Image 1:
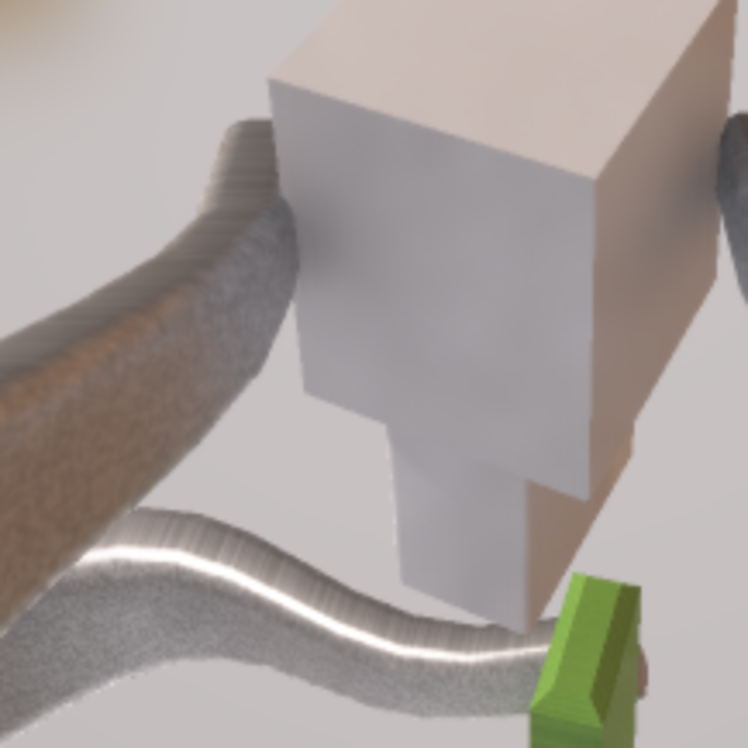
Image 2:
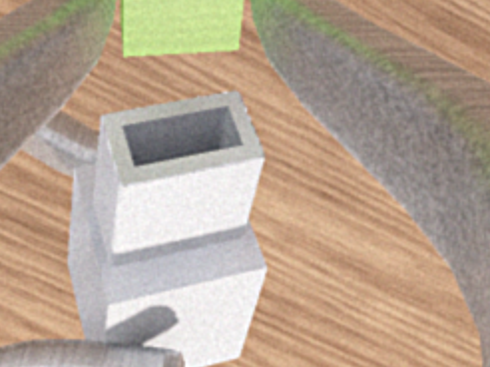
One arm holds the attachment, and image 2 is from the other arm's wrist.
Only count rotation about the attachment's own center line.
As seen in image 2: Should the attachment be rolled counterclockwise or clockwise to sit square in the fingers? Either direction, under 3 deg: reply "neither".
Clockwise

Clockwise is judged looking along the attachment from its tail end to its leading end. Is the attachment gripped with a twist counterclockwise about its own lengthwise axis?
No

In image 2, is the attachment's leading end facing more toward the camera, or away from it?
Toward

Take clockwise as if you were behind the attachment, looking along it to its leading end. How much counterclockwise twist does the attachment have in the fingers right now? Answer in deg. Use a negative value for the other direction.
-27

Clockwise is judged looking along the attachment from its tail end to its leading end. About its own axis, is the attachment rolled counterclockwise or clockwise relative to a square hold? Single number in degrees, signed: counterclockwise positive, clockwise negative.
-27
